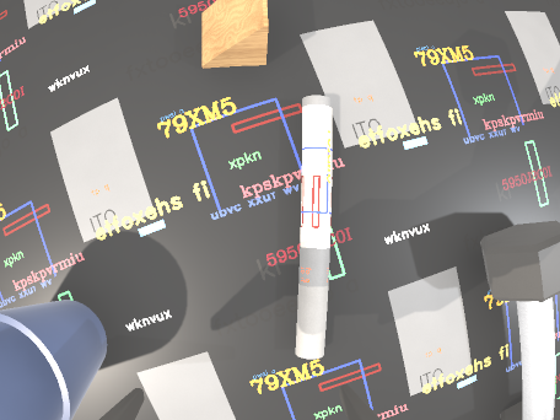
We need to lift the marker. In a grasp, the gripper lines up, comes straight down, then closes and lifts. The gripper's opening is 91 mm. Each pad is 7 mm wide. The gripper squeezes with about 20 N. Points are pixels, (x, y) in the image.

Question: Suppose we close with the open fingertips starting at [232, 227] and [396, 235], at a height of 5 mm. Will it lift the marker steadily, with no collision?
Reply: Yes
